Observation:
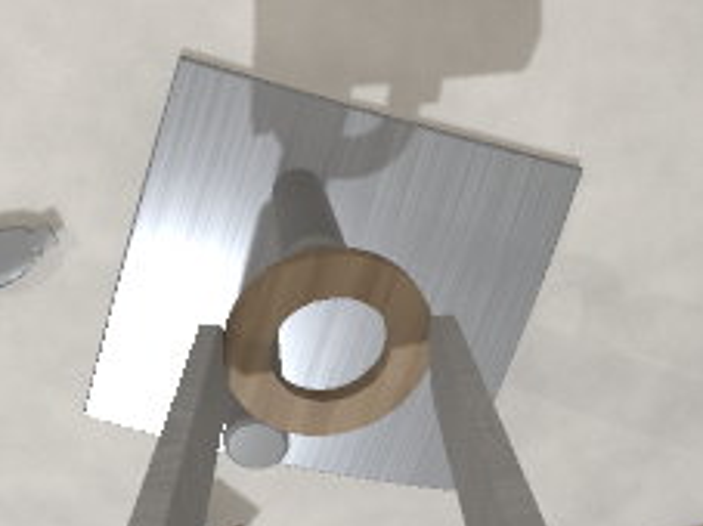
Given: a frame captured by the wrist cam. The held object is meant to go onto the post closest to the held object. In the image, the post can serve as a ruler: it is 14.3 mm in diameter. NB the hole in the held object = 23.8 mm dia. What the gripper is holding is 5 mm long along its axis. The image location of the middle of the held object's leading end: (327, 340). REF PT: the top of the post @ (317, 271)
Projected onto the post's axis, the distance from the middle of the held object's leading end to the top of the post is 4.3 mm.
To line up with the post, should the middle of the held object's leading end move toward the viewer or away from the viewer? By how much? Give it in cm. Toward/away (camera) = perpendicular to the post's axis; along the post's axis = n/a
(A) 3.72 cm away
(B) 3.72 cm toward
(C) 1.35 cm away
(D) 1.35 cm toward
D

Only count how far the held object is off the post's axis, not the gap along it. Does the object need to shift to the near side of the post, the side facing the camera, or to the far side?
near

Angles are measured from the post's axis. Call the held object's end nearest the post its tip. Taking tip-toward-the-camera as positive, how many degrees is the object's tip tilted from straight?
4 degrees

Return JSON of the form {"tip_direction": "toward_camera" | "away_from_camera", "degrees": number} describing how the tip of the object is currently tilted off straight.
{"tip_direction": "toward_camera", "degrees": 4}

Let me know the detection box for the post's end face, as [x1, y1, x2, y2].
[287, 243, 347, 298]

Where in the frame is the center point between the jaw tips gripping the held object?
(327, 349)

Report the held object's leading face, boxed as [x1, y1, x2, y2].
[222, 246, 427, 423]

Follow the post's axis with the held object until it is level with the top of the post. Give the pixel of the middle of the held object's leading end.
(324, 331)
